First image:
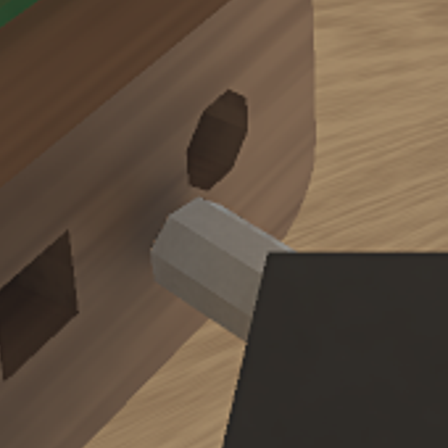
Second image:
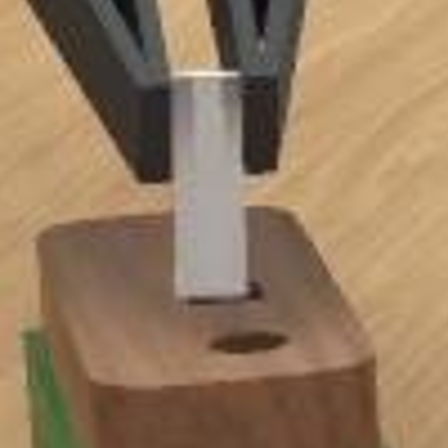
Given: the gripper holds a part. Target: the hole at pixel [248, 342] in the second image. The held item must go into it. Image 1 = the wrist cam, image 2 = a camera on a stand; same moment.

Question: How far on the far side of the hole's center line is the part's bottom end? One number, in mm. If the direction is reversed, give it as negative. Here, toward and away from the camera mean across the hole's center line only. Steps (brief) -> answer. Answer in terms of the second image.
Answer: The second image: tip at x=212, y=297, hole at x=248, y=342
The first image: tip at x=184, y=240, hole at x=218, y=140
Let g be the gap along the axis, d the offset away from the second image's camera, and s the offset to the right in the second image
s ≈ -4.0 mm
In the second image it looks 5.7 mm out along the axis: 0.97 g + 0.25 d = 5.7
In the first image it looks 9.2 mm across the axis (down is positive): 0.63 d - 0.78 s = 9.2
Solving: g = 3.4 mm, d = 9.7 mm
Answer: 9.7
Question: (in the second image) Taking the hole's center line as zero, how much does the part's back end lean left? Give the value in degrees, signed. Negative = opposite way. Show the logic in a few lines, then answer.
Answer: Tip at x=212, y=297
20 mm back along its center line: x=205, y=128
If it were straight, that would be at x=200, y=132
The difference has a component of 5.3 px right
At about 8.43 px/mm, that's 5.3 / 8.43 = 0.6 mm
Its back end leans asin(0.6 / 20) = 2° that way, so its tip points left
Answer: -2
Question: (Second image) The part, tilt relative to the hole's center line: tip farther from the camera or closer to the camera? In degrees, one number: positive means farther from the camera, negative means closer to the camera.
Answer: -12
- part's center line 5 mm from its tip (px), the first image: x=222, y=264
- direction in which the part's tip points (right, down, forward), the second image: [0.04, 0.99, 0.12]
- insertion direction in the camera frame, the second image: [0.06, 0.94, 0.32]
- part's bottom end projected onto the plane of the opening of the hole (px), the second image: x=214, y=325
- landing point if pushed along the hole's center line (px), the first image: x=153, y=226
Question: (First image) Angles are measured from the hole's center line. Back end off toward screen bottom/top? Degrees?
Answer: Toward screen bottom, 6°
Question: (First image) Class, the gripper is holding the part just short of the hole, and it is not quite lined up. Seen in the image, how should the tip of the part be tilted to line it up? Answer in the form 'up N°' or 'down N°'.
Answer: down 6°
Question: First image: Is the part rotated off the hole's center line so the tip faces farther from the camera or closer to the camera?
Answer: farther
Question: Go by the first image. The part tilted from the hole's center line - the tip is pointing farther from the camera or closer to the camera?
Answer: farther
